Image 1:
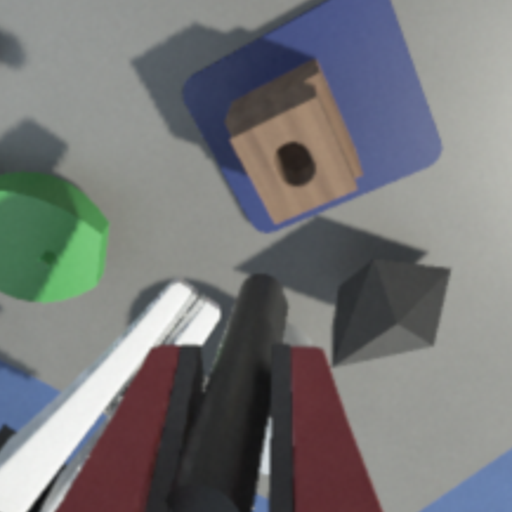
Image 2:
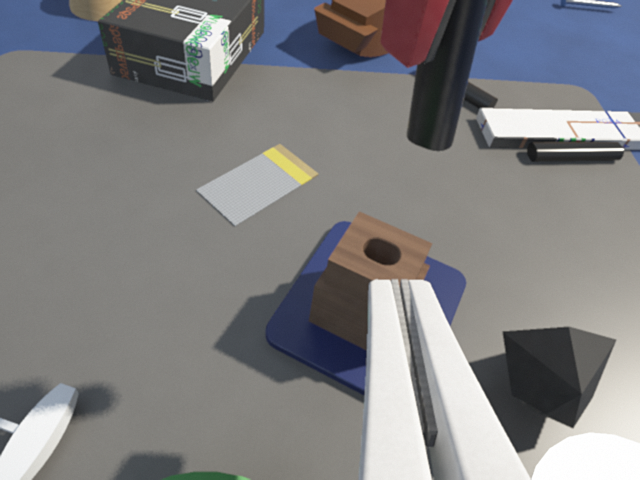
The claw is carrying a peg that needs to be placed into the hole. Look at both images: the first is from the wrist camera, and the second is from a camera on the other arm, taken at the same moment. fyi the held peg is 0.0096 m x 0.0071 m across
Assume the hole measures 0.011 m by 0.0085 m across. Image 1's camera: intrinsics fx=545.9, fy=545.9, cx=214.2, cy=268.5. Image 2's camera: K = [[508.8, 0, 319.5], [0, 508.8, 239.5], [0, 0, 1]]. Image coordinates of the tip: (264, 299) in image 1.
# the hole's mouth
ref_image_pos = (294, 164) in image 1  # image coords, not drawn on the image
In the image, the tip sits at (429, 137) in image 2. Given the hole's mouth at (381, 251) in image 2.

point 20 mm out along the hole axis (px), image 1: (294, 198)
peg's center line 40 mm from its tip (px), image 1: (214, 492)
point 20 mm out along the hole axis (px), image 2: (396, 203)
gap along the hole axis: 47.6 mm
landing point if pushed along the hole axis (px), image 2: (383, 273)
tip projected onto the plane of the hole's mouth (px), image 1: (273, 189)
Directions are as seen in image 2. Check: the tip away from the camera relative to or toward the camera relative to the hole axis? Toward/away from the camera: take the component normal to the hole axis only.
toward
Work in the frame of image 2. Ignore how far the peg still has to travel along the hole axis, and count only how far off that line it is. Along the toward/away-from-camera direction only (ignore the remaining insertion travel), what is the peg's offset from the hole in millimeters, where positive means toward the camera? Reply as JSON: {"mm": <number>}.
{"mm": 7.3}
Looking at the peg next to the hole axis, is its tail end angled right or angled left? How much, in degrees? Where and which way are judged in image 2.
left, 6 degrees
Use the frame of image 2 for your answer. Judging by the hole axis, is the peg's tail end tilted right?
no
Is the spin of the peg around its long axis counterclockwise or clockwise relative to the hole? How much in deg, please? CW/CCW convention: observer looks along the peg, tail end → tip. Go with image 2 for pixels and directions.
clockwise, 5 degrees
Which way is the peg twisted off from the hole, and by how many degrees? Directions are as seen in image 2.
Clockwise, 5°
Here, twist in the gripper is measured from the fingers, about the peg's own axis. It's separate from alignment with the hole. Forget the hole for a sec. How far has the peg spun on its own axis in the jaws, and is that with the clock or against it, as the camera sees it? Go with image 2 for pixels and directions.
19 degrees against the clock
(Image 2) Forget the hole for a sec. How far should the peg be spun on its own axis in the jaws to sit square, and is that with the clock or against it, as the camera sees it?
19 degrees with the clock
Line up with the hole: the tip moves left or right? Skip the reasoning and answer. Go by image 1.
right
